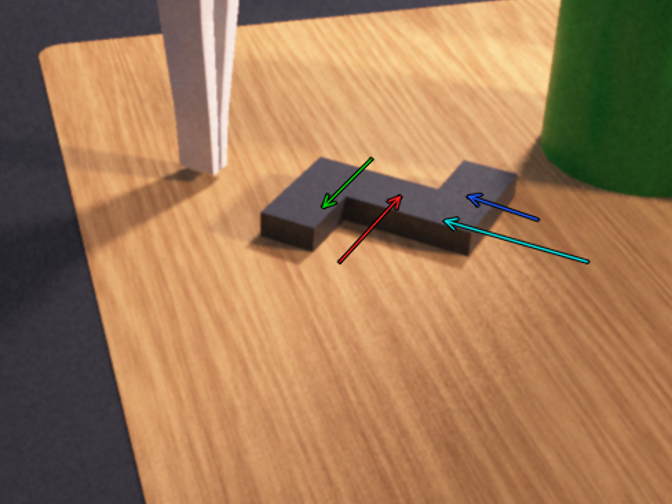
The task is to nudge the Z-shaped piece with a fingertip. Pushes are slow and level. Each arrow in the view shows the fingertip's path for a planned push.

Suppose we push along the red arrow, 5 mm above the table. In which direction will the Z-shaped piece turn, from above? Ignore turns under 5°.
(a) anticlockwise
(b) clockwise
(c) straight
c
